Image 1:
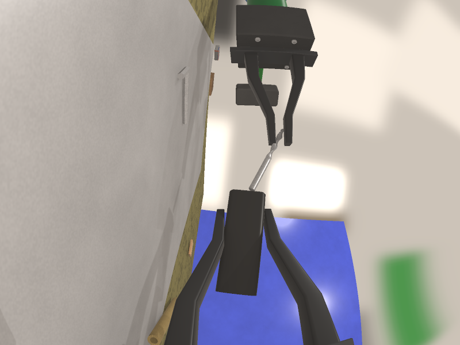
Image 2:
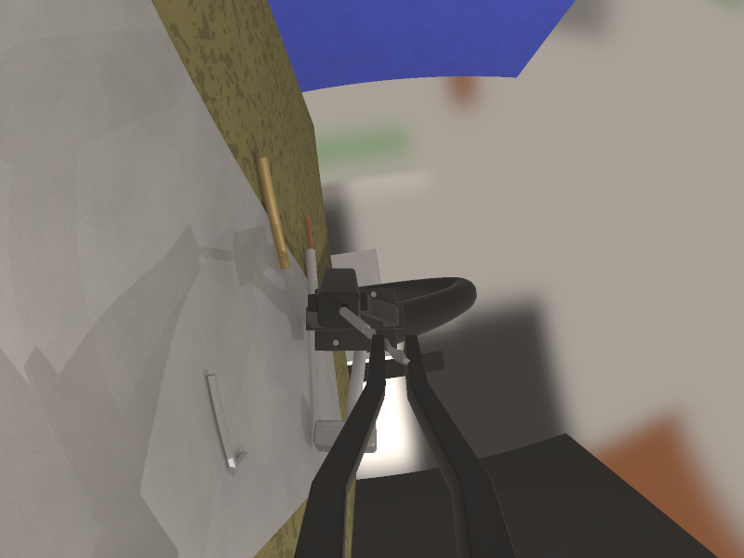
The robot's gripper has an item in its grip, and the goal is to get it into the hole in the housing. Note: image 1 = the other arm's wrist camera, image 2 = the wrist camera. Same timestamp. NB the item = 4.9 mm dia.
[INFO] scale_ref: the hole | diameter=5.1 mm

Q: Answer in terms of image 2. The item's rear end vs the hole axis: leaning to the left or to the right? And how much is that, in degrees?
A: Right, 21.6 degrees

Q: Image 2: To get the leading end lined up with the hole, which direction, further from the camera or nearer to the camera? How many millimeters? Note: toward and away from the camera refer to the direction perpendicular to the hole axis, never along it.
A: Further, 0.2 mm

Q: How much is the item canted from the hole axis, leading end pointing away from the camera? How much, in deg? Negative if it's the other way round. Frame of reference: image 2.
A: -0.4
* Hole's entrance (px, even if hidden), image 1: (252, 197)
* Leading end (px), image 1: (251, 190)
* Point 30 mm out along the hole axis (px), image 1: (255, 161)
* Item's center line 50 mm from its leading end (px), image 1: (277, 141)
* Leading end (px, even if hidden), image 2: (343, 310)
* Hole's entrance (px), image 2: (345, 308)
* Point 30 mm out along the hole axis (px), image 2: (345, 328)
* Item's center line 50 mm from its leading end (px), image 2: (388, 347)
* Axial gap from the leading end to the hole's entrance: 5.6 mm
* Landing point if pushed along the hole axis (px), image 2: (343, 307)
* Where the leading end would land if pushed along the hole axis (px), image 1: (250, 197)
